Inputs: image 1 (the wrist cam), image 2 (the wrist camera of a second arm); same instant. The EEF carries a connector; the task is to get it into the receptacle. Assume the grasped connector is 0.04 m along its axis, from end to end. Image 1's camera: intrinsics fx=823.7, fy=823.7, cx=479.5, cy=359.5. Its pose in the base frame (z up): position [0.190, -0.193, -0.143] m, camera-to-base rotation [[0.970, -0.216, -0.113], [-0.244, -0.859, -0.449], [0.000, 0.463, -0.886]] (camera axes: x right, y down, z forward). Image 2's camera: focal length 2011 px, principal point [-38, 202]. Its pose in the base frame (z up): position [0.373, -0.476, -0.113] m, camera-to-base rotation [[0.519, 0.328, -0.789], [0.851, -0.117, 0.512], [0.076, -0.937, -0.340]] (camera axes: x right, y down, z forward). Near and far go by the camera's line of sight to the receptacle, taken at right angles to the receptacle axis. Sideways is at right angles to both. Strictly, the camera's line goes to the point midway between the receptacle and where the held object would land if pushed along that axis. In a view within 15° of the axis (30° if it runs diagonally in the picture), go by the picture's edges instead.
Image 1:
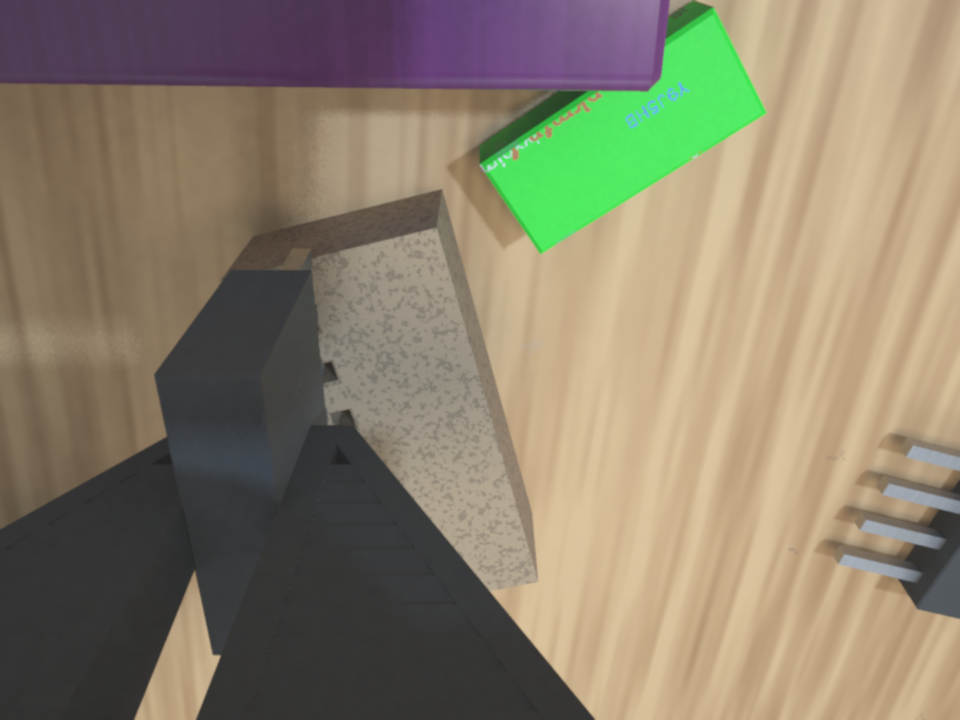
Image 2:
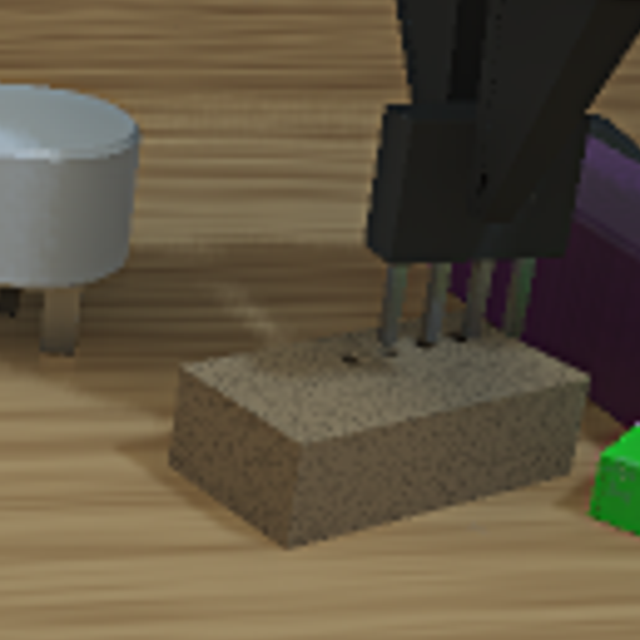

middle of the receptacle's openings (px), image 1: [333, 398]
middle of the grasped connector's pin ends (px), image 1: [311, 339]
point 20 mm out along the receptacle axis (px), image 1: [307, 481]
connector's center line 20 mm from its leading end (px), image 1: [280, 416]
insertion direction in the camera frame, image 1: [0.00, -0.46, 0.89]
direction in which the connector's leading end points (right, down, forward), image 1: [0.00, -0.46, 0.89]
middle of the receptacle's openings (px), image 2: [406, 347]
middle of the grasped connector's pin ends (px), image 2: [449, 338]
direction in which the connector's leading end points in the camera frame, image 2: [-0.08, 0.94, 0.34]
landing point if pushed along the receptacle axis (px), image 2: [449, 338]
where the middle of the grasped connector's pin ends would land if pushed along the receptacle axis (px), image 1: [311, 339]
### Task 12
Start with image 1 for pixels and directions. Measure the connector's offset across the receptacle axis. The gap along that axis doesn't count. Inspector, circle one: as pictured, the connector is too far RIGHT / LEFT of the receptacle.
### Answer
Left
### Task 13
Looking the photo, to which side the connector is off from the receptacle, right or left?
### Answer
Left
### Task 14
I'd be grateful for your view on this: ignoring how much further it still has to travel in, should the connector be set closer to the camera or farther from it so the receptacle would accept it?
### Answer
farther
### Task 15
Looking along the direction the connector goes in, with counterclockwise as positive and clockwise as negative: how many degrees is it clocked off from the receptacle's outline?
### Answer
-14.1°
